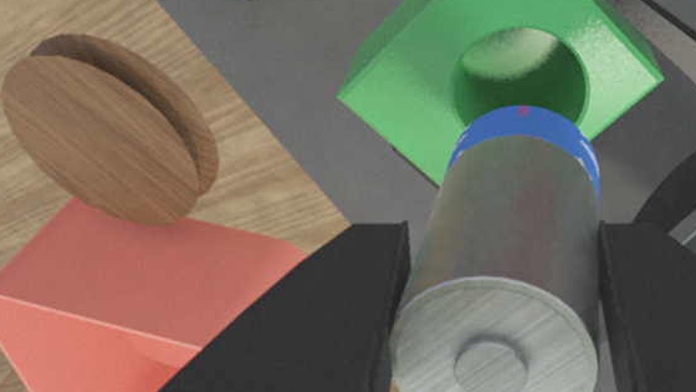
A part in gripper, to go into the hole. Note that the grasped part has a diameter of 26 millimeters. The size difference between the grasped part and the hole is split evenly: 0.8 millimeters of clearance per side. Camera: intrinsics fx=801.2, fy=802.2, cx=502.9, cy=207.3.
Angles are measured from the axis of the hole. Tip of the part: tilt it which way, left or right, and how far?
5.7° to the left
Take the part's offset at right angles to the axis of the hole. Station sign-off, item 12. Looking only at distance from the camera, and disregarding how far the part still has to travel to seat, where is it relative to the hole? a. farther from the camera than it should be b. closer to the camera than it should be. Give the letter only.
a
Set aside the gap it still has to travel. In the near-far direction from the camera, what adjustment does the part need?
Move it nearer the camera.
